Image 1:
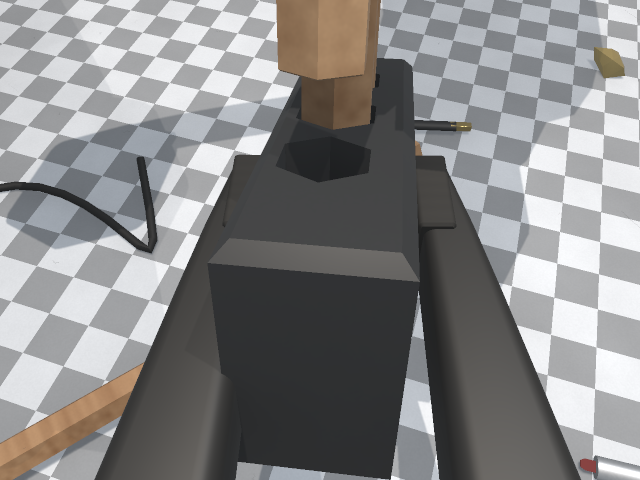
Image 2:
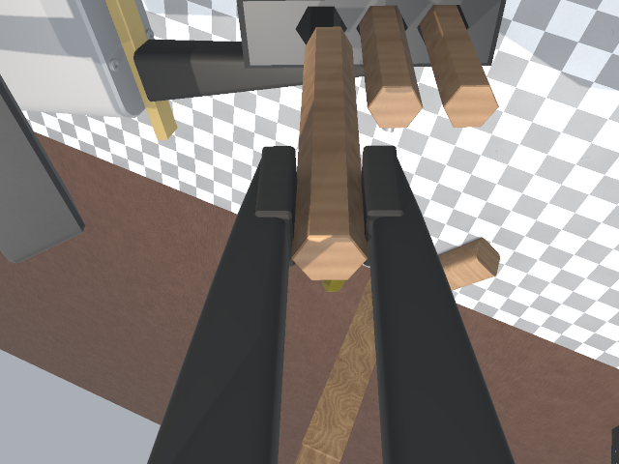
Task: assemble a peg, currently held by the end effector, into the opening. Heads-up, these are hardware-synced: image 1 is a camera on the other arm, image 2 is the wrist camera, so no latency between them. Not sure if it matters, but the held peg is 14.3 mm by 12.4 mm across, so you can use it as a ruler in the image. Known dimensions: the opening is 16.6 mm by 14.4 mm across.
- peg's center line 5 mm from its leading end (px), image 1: x=324, y=31
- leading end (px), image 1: x=323, y=66
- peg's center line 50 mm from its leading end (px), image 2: x=329, y=144
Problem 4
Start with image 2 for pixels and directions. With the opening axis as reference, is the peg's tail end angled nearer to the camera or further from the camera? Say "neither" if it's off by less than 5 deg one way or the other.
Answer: neither
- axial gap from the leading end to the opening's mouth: 14 mm
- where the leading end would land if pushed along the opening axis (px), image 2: x=328, y=26
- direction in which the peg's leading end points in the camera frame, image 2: [0.01, -0.70, 0.71]
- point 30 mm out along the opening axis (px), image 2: x=320, y=75
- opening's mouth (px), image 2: x=321, y=28
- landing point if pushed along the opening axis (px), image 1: x=322, y=150
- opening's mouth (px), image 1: x=324, y=157
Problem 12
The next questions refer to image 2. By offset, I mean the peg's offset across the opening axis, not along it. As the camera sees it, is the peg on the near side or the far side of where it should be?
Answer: the near side
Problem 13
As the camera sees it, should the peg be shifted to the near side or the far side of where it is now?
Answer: the far side
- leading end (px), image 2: x=328, y=46
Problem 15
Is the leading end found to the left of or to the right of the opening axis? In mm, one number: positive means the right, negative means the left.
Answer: 2
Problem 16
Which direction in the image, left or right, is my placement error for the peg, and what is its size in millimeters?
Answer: Right, 2 mm
